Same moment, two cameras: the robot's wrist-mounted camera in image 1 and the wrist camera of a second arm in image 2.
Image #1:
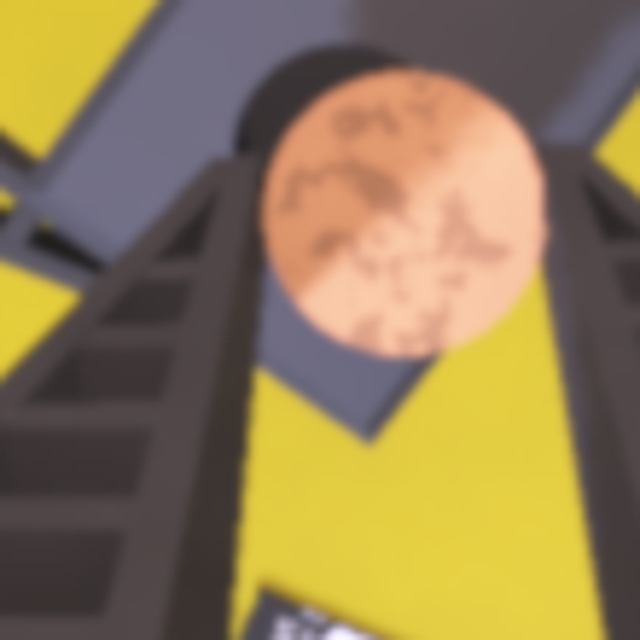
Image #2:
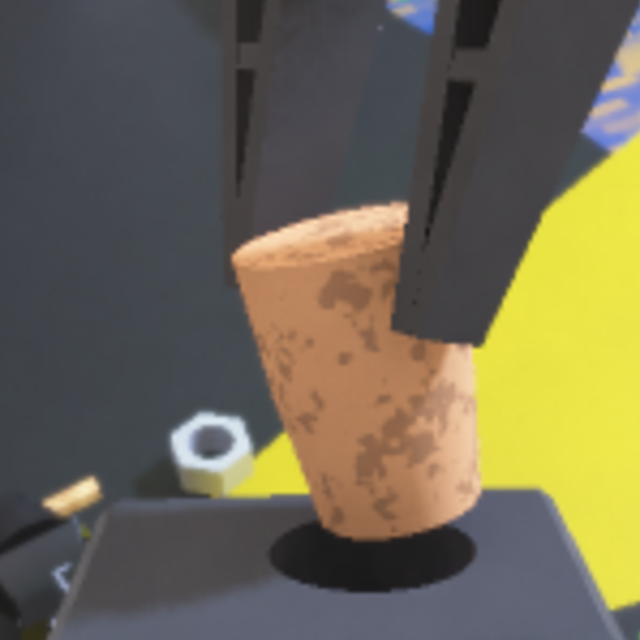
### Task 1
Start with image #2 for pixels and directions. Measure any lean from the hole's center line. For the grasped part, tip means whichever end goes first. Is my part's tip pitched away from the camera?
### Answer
Yes.

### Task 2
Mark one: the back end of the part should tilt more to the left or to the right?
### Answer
right

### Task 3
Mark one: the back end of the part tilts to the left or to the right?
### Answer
left

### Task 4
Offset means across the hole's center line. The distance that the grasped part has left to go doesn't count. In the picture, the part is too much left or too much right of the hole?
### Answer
Too much right

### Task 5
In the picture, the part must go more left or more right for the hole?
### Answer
More left

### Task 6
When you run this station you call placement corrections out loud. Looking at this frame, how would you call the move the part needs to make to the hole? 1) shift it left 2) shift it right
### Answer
1

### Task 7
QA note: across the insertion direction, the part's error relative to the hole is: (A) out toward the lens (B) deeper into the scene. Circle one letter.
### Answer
B
